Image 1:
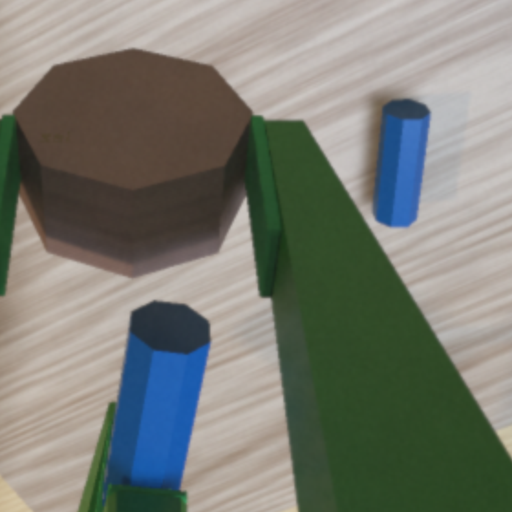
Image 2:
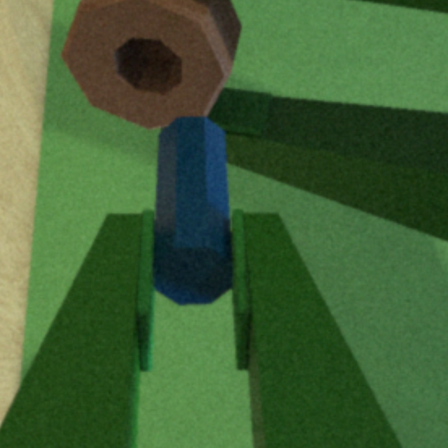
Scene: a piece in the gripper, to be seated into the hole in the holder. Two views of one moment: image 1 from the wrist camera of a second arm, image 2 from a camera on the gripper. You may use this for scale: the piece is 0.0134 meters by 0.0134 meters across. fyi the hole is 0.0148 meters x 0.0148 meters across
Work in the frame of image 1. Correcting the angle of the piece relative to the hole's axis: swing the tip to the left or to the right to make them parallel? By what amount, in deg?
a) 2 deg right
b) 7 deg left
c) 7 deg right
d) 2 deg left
b

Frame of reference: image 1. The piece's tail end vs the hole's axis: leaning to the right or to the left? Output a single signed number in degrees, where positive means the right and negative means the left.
-7

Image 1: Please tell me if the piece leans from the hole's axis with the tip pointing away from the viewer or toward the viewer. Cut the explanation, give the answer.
Away

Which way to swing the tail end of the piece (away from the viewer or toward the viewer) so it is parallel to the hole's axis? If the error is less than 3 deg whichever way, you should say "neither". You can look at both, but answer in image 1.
Away

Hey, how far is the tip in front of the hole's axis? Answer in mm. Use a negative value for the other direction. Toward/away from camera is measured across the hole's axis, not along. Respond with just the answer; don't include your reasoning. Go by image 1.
12

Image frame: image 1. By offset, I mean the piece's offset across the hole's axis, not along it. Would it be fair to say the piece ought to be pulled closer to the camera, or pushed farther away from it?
pushed

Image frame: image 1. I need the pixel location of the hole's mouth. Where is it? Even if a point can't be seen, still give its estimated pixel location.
(131, 206)

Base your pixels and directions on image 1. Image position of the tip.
(170, 326)

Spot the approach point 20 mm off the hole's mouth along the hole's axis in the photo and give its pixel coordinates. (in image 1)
(131, 290)

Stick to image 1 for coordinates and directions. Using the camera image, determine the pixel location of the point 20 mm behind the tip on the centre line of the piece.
(153, 417)

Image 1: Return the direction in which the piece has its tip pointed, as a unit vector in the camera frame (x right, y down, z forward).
[0.13, -0.89, -0.44]

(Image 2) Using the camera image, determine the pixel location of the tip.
(192, 143)

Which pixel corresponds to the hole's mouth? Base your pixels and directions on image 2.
(147, 67)

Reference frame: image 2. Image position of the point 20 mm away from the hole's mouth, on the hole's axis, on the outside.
(126, 127)

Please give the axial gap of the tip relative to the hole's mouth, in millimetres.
16

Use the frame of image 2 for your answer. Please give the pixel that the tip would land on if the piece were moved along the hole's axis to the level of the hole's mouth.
(204, 96)

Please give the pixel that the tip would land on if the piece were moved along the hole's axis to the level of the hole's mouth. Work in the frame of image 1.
(173, 258)
